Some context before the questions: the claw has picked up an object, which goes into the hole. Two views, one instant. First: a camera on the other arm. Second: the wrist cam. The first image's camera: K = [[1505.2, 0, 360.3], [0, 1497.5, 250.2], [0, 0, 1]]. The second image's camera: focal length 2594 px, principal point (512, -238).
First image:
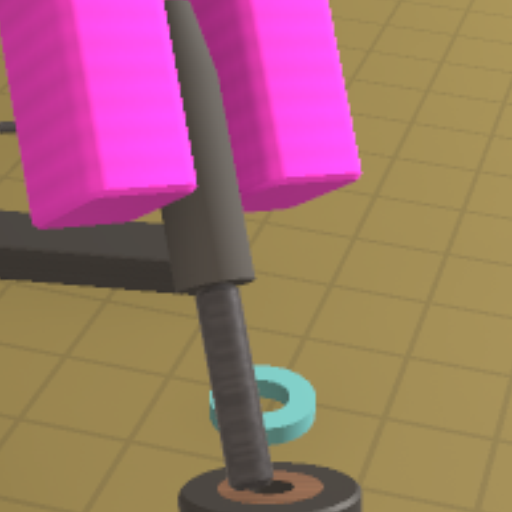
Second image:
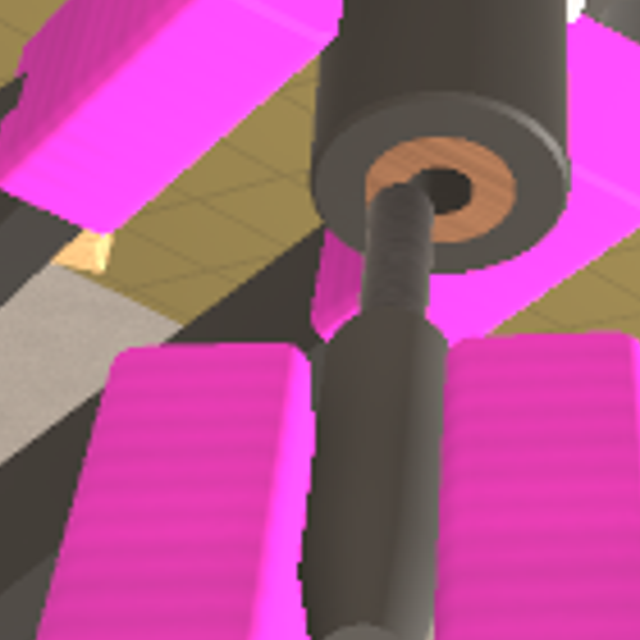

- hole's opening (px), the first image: (270, 487)
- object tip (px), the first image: (252, 488)
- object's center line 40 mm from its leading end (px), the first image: (172, 48)
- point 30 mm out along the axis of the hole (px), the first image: (266, 149)
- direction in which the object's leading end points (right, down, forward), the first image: [0.19, 0.98, -0.11]
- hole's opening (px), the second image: (439, 190)
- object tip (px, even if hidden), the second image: (401, 207)
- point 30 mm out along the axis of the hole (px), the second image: (428, 610)
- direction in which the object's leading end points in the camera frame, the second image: [0.00, -0.32, 0.95]
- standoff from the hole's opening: 0.1 cm
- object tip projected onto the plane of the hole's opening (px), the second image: (402, 200)
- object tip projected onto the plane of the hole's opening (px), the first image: (252, 494)

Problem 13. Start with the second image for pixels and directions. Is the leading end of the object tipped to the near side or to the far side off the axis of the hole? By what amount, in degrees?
far side, 18.6 degrees

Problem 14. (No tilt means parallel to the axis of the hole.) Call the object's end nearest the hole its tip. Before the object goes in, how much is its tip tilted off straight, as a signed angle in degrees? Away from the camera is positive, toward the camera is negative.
+18.6°

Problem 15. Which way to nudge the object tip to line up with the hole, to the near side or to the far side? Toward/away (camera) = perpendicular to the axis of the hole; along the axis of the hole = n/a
near side

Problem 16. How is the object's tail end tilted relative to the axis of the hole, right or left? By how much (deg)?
left, 0.9 degrees

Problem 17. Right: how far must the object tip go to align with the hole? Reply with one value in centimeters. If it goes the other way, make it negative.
+0.2

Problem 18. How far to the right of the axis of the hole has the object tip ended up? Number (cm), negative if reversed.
-0.2
